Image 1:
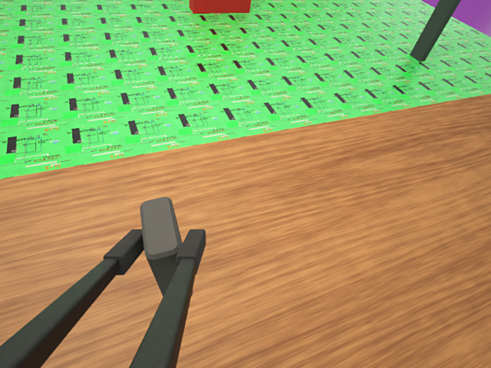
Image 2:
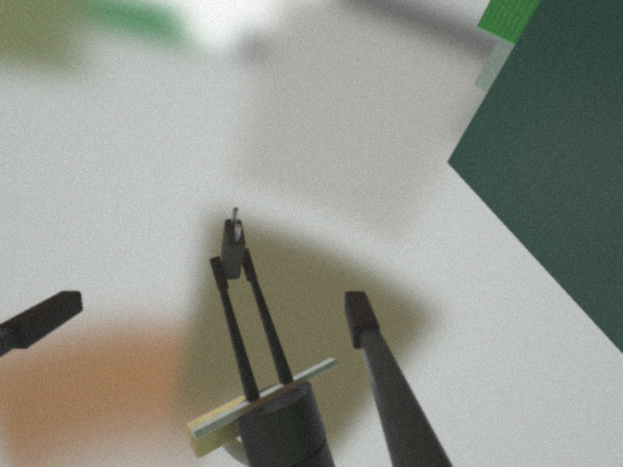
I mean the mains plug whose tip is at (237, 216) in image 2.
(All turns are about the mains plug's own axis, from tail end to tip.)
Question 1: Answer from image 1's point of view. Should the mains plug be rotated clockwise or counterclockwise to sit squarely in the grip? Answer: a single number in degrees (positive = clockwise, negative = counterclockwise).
18

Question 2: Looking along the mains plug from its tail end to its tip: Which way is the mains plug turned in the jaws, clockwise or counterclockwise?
counterclockwise

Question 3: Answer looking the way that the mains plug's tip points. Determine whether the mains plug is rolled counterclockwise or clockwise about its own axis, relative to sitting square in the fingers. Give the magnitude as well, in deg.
18° counterclockwise

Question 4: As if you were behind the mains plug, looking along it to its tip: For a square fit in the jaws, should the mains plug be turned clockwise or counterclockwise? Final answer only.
clockwise
